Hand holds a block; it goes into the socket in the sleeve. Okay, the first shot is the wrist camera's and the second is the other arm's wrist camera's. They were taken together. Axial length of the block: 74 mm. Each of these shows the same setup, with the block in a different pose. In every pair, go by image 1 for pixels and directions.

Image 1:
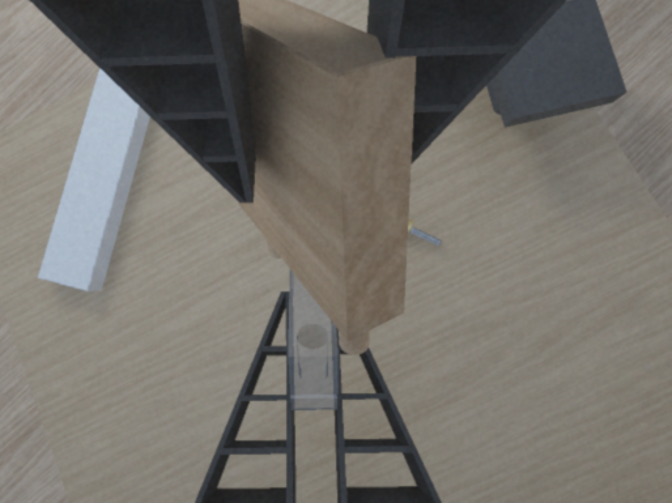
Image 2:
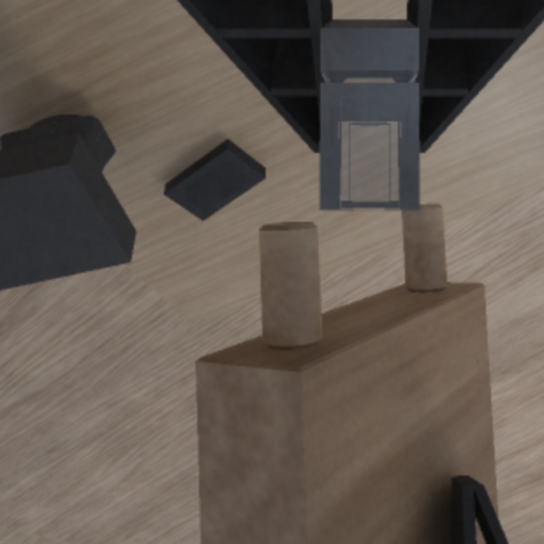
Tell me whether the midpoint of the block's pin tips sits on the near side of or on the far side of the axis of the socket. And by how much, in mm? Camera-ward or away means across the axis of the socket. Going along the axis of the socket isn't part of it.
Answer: 6 mm to the near side
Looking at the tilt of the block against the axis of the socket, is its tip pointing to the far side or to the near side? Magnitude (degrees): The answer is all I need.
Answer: 1° to the near side
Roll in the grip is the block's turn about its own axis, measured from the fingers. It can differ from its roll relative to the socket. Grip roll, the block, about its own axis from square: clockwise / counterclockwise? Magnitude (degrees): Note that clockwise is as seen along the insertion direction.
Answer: 28° counterclockwise
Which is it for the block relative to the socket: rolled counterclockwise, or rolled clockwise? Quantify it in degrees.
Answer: 28° counterclockwise

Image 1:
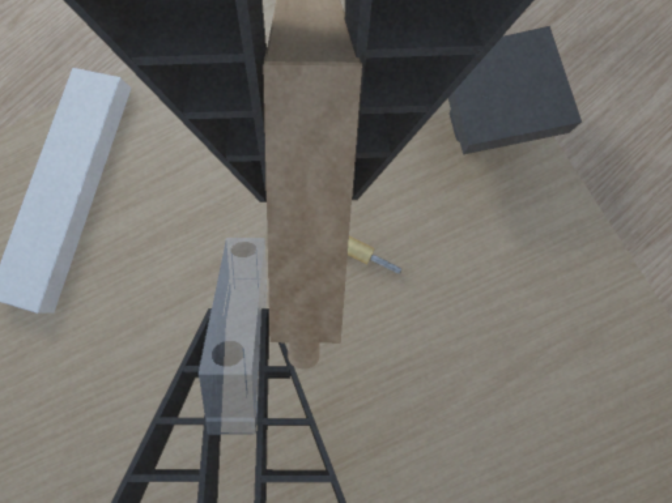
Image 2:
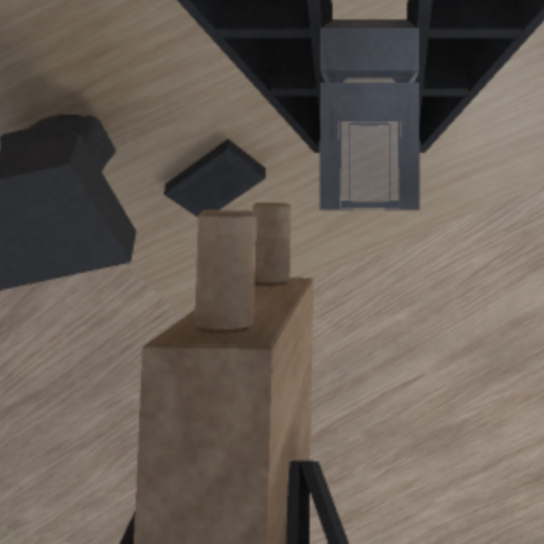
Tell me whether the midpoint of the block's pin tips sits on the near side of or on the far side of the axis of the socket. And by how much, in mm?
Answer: 3 mm to the near side
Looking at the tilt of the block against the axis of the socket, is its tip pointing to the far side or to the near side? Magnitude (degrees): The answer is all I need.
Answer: 0°
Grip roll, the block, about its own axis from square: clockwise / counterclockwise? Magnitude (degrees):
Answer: 0°
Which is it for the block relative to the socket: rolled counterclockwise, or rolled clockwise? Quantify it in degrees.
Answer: 0°

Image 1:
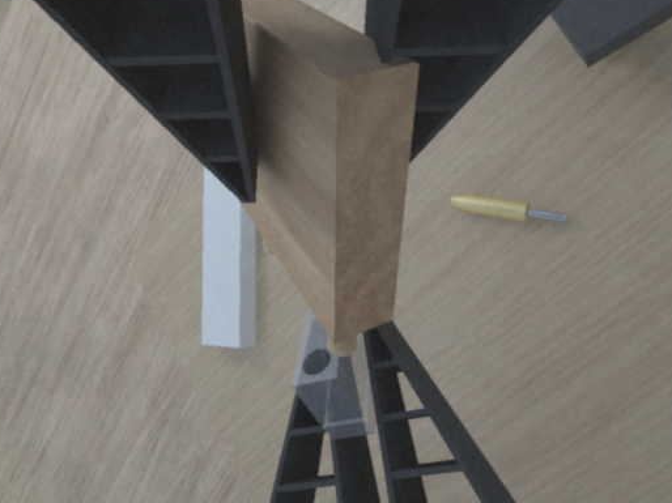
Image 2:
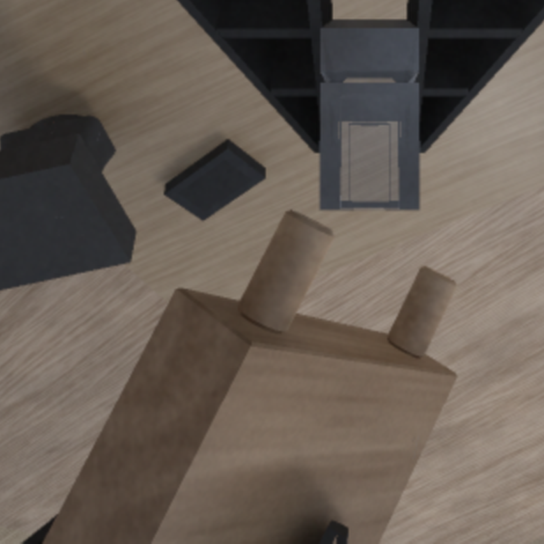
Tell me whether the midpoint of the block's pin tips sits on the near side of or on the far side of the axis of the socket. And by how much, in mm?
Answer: 0 mm
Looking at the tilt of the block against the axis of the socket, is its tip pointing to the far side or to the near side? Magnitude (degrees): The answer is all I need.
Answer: 15° to the far side
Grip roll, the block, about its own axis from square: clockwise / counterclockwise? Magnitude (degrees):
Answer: 26° counterclockwise
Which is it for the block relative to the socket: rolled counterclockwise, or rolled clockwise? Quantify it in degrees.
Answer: 34° counterclockwise

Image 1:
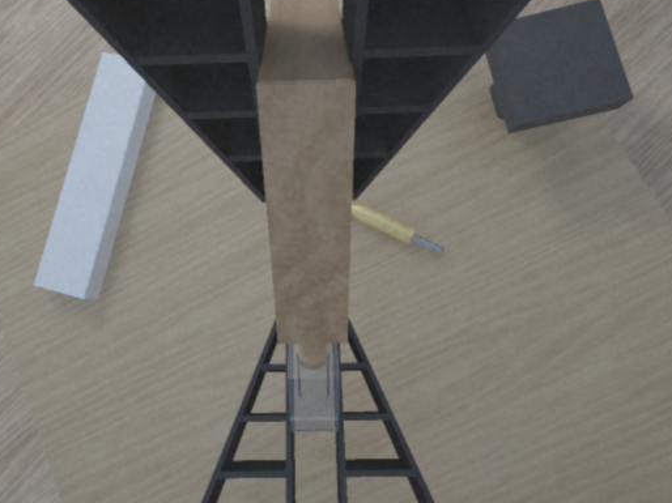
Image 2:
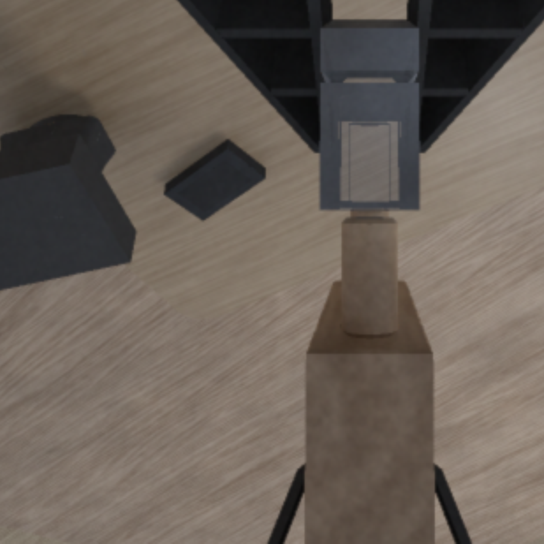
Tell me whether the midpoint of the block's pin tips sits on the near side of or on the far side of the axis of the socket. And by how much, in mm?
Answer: 0 mm
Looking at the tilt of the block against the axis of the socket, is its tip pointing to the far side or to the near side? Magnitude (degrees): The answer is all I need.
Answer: 0°
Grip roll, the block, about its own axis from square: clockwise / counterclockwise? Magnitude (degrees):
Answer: 0°
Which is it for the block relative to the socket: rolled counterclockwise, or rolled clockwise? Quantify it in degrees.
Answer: 0°

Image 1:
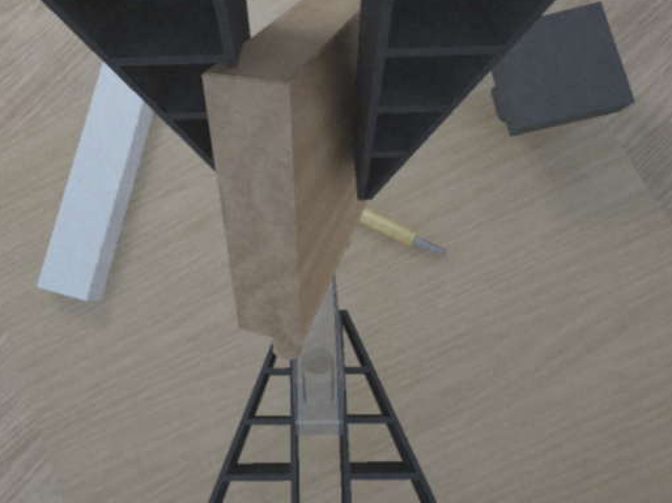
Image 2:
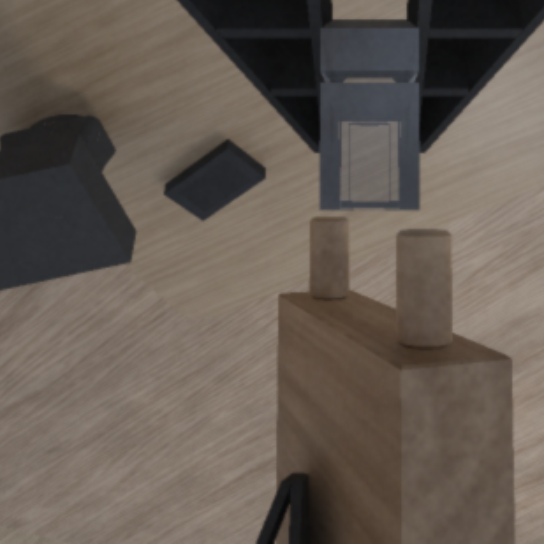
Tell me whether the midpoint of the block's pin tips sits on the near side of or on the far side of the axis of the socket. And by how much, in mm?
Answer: 0 mm
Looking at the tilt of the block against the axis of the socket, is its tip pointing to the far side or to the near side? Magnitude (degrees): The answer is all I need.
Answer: 0°
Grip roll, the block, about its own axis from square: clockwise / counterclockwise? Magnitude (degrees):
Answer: 21° clockwise
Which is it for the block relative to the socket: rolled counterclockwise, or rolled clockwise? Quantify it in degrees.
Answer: 21° clockwise
